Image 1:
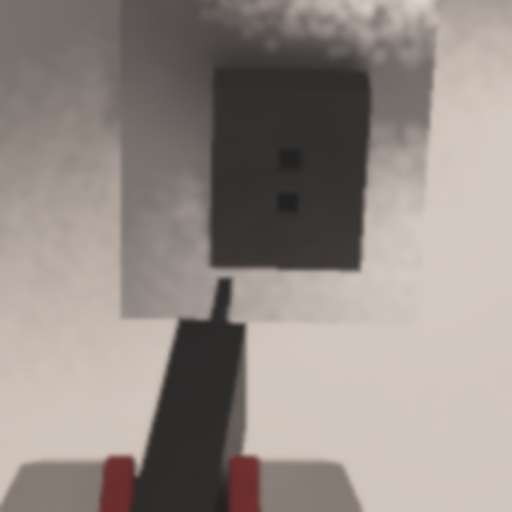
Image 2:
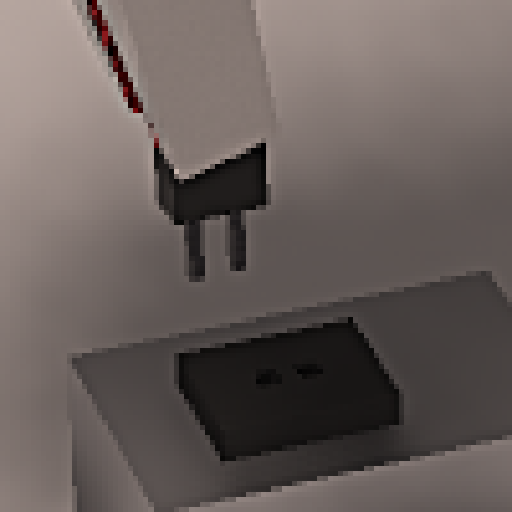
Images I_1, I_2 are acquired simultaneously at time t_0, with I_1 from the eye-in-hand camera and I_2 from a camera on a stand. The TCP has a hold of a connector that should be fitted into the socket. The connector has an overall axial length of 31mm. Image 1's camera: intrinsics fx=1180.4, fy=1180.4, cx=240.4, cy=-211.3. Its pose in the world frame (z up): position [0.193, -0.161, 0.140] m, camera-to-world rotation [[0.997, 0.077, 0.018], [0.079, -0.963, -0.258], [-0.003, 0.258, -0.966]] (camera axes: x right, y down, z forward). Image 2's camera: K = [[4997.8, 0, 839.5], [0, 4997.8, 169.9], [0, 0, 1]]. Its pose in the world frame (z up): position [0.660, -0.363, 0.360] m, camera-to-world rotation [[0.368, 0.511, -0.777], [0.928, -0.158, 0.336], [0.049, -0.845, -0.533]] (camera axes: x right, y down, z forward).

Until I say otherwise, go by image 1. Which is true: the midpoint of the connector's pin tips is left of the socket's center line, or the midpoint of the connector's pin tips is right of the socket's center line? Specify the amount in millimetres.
6.5 mm left

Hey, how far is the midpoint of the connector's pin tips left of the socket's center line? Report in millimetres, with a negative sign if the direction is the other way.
6.5

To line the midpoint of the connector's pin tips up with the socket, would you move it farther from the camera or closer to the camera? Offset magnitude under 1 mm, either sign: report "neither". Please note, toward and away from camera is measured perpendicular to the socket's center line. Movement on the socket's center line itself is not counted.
Closer

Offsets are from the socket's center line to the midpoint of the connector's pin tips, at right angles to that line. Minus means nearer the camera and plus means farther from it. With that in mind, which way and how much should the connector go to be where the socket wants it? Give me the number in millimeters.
-5.9 mm

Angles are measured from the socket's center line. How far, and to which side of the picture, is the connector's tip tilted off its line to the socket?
7° to the right

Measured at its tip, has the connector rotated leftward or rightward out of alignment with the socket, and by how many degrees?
Rightward, 7°

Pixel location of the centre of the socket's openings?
x=288, y=182

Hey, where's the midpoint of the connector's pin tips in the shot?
x=226, y=306

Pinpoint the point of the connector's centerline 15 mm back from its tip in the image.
x=202, y=427

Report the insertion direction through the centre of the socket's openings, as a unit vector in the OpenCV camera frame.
[0.00, -0.26, 0.97]

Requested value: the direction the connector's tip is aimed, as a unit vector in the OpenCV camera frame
[0.12, -0.26, 0.96]

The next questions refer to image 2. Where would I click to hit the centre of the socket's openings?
x=288, y=373

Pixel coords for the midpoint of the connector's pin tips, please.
x=217, y=272

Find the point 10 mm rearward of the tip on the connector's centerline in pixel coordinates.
x=212, y=194

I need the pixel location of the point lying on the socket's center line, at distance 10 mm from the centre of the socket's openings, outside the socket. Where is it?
x=287, y=301

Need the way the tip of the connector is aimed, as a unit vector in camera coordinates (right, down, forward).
[0.00, 0.90, 0.44]

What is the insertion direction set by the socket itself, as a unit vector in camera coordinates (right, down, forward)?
[-0.05, 0.84, 0.53]

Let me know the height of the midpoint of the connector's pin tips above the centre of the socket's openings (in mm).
11.5

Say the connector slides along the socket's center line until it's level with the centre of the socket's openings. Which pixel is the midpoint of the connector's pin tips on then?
x=219, y=355

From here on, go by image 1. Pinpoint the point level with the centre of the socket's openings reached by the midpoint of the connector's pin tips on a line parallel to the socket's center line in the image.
x=227, y=232

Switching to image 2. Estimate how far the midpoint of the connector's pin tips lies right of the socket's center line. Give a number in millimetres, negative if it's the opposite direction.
-7.9
